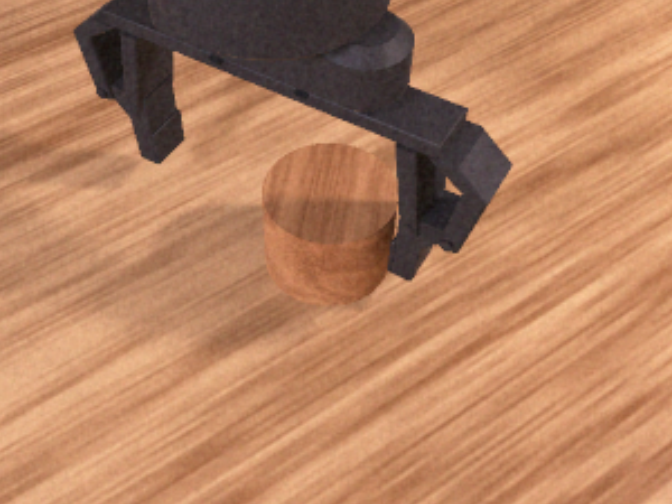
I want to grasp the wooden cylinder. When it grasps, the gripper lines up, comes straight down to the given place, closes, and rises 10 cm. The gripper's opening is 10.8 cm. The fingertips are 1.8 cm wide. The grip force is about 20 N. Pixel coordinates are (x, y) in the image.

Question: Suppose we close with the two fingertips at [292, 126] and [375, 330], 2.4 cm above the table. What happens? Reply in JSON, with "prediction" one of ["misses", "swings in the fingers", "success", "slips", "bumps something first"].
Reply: {"prediction": "success"}
